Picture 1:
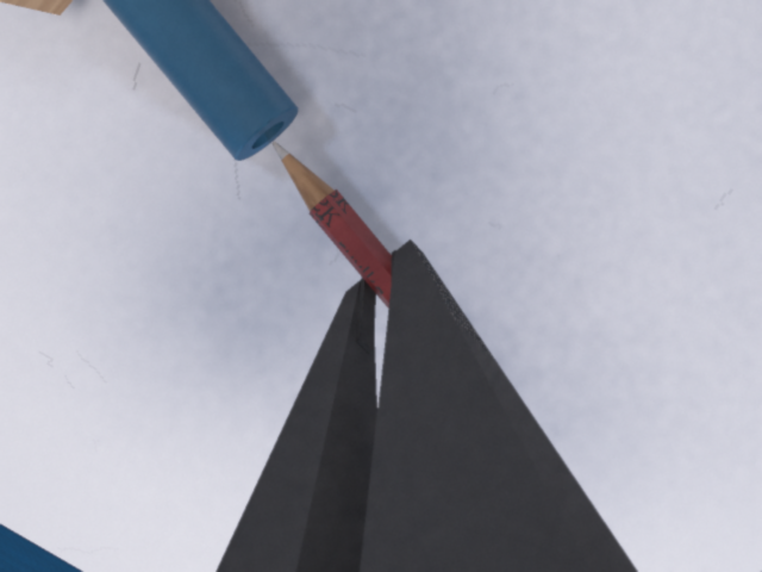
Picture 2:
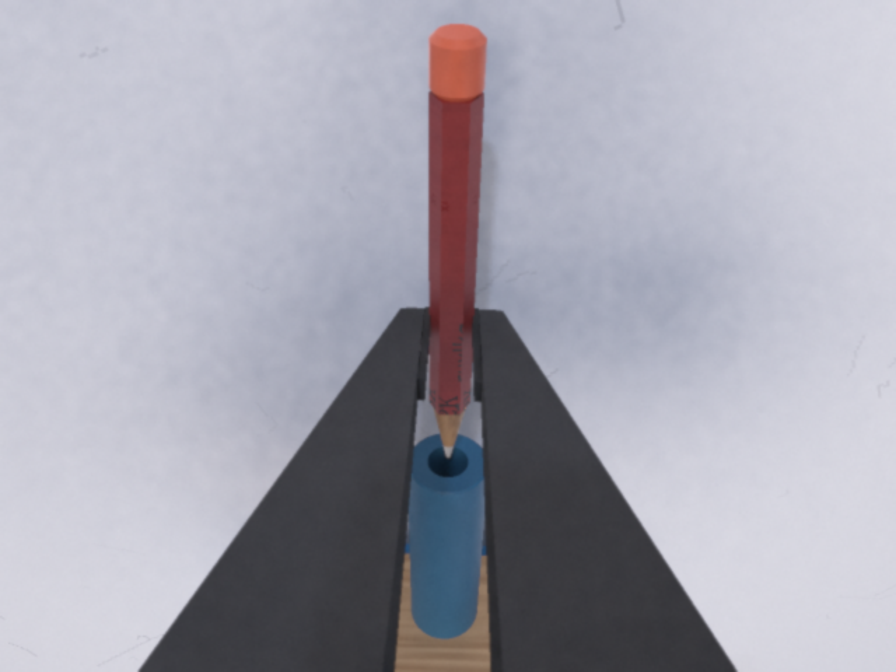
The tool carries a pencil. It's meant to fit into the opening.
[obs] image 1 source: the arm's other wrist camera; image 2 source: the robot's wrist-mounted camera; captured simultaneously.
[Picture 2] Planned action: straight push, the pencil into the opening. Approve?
Yes. It's lined up and straight, so slide it straight in.
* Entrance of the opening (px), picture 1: [268, 135]
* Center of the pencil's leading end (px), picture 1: [273, 142]
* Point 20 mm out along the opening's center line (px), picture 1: [327, 207]
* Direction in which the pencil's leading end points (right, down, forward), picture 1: [-0.64, -0.77, -0.06]
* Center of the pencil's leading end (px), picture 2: [448, 455]
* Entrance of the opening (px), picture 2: [447, 461]
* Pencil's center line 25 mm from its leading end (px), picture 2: [450, 371]
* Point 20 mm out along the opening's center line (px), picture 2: [449, 396]
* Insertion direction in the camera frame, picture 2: [-0.02, 0.76, 0.65]
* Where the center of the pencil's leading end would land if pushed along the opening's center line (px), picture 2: [448, 461]
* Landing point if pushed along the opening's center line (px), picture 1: [267, 135]
